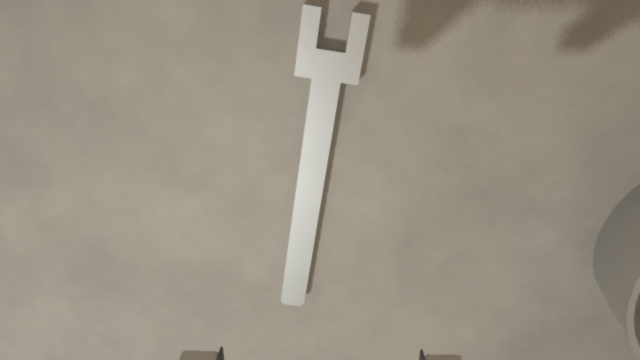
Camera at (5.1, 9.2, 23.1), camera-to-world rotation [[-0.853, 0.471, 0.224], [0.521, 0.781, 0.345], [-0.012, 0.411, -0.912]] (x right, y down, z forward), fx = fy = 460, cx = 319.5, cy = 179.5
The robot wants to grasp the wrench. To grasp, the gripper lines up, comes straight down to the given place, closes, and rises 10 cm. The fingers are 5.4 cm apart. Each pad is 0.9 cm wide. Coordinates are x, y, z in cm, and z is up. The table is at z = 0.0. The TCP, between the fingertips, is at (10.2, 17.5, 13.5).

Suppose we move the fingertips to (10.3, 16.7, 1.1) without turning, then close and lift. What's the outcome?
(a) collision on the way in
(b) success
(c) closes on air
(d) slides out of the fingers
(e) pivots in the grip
c

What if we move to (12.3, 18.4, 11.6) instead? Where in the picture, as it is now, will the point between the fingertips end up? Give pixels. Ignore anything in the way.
(281, 357)

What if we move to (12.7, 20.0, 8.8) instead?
(303, 333)

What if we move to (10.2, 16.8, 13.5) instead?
(308, 344)

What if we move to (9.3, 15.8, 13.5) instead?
(318, 302)

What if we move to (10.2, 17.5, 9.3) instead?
(322, 271)

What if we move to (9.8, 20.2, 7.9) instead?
(366, 293)
